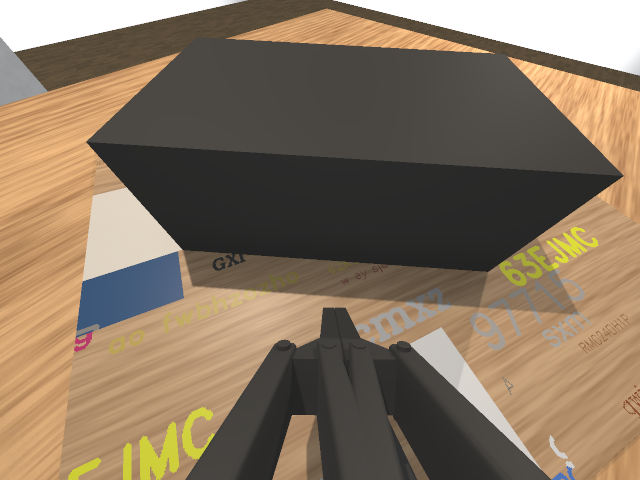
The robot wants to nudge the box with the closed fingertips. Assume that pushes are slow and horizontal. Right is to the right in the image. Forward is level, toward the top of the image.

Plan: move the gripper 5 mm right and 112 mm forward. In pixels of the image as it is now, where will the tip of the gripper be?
(335, 178)

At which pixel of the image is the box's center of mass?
(341, 153)

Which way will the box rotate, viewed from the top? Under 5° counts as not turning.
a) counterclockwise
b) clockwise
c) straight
c
